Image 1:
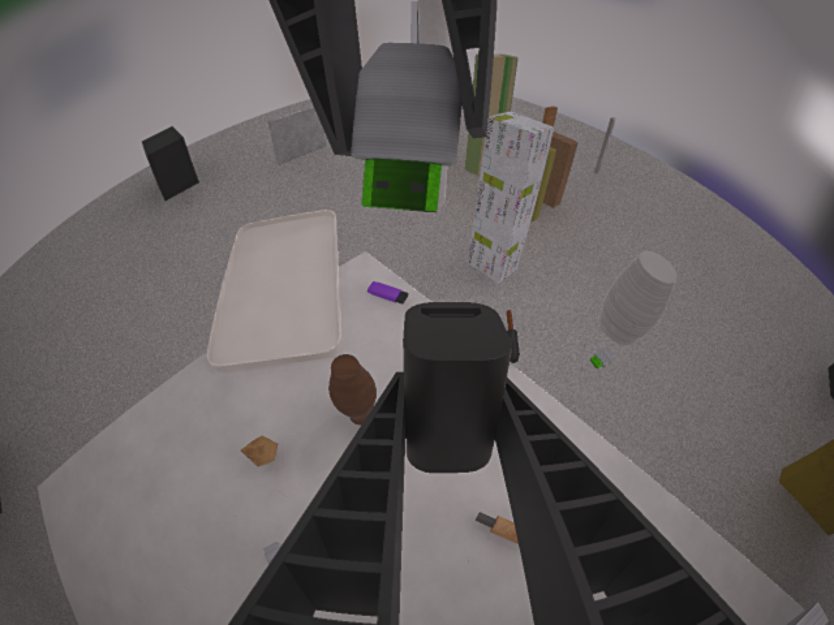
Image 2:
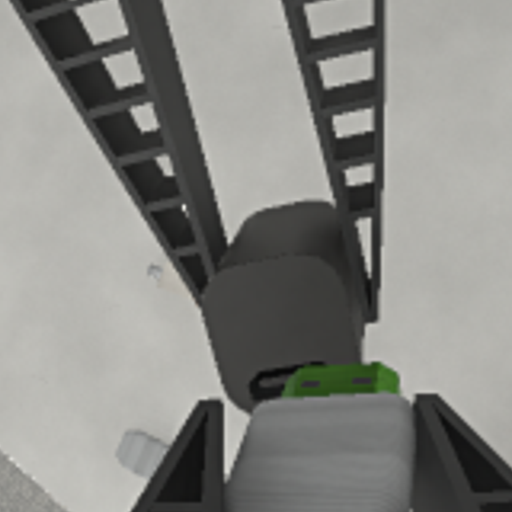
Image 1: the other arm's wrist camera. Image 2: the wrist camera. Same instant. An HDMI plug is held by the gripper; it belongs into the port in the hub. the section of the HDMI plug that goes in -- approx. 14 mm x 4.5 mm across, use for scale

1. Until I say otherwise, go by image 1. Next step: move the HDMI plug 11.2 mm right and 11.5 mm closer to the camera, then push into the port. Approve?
No. That move goes the wrong way. Swing the HDMI plug's back end 5° left and 6° closer to the camera, pivoting on its tip. Roll it 4° counterclockwise, as seen from its back end. Move the HDMI plug 11.2 mm right and 11.5 mm farther from the camera. Then slide it straight in.
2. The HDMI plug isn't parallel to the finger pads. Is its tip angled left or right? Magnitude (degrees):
Left, 13°
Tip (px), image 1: (399, 209)
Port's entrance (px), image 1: (451, 312)
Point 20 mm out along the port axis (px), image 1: (454, 230)
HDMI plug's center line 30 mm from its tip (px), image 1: (413, 56)
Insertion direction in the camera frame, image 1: [0.00, 0.90, 0.44]
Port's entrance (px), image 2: (293, 380)
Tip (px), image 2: (342, 379)
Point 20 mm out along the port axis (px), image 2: (278, 443)
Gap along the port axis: 26.4 mm
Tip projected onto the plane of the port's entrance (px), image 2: (350, 303)
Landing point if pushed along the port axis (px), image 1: (401, 335)
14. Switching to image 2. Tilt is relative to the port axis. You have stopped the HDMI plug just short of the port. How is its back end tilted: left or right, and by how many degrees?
Left, 3°
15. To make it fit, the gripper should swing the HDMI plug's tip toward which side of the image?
Left
